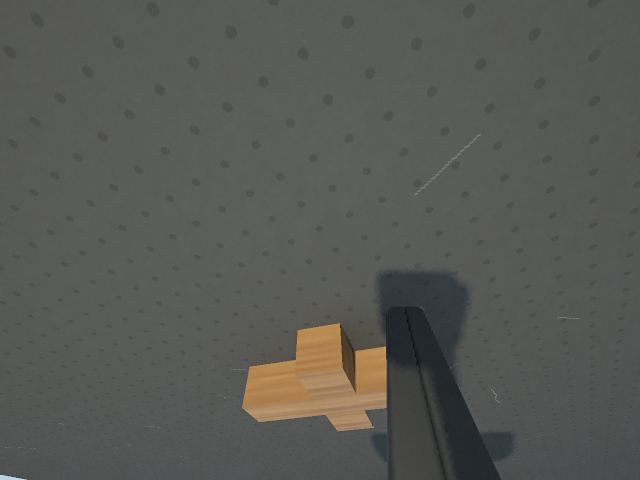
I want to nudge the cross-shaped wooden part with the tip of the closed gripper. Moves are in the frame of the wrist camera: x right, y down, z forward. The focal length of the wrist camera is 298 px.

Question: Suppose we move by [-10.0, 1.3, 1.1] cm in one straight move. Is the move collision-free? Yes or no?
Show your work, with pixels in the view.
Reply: Path of the gripper's tip: [403, 309] to [166, 333]
Height above the table: 0.9 cm to 0.9 cm
Nothing is in the way.
Answer: Yes
